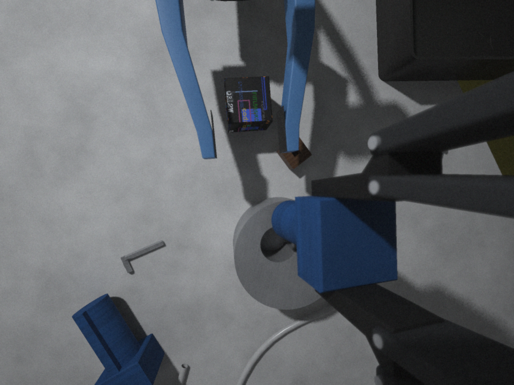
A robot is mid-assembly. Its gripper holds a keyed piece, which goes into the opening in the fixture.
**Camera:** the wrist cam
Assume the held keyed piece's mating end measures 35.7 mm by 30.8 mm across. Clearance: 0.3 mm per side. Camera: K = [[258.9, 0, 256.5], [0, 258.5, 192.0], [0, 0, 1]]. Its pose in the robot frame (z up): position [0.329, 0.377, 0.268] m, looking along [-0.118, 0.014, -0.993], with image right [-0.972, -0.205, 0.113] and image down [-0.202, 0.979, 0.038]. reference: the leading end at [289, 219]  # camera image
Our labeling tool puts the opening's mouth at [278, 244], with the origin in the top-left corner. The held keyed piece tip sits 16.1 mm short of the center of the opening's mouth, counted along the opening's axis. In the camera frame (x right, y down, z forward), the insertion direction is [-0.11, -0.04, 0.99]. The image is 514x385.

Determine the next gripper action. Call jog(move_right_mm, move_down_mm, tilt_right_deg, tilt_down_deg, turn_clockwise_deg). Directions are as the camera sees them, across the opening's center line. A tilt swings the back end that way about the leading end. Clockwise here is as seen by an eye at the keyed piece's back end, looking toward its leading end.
jog(-5.8, 23.3, -9, 1, 14)

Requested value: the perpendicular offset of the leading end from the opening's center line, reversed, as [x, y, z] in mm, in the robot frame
[0.9, 24.0, 0.0]

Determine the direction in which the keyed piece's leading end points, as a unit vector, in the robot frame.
[0.15, 0.05, -0.99]

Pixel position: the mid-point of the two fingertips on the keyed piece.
[332, 234]

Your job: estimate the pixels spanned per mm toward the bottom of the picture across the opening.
1.2

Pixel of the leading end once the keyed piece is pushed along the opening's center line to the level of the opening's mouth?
[285, 217]

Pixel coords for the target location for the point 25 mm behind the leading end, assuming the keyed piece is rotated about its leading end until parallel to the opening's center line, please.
[298, 224]

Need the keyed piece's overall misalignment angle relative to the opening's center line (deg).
9
